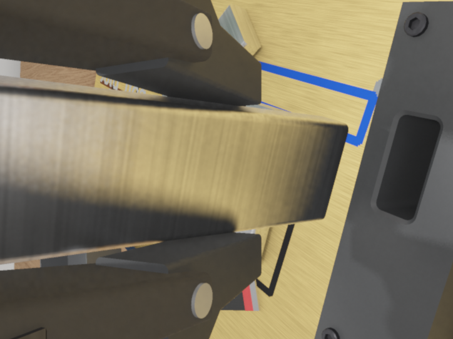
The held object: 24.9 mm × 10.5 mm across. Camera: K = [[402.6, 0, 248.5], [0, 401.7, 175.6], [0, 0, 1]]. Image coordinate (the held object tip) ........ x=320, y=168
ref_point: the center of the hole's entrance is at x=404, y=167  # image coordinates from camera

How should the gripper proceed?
Turn the held object 2.2° counterclockwise, as seen from its tail end. Move the held object 0.7 mm up in the image and 14.7 mm closer to the camera. Then guide it straight in.
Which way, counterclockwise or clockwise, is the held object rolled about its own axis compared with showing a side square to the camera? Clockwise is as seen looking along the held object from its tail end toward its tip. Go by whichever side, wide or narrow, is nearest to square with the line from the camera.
clockwise
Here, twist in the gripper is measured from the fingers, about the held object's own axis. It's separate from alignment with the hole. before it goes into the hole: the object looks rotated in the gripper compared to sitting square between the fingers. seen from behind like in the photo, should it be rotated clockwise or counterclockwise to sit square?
counterclockwise
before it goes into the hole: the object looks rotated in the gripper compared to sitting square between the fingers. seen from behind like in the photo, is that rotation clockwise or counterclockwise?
clockwise
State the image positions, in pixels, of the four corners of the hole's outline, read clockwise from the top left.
x=398, y=112, x=440, y=121, x=410, y=223, x=372, y=207
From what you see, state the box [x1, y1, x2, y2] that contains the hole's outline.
[372, 112, 440, 223]
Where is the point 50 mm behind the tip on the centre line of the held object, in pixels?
x=130, y=169
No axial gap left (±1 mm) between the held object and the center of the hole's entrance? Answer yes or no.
no
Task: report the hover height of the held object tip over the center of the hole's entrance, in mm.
14.3 mm
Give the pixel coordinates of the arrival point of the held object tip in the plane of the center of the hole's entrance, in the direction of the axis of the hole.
x=352, y=168
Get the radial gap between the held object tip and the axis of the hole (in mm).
14.8 mm
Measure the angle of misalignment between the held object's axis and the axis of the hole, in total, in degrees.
1.3°
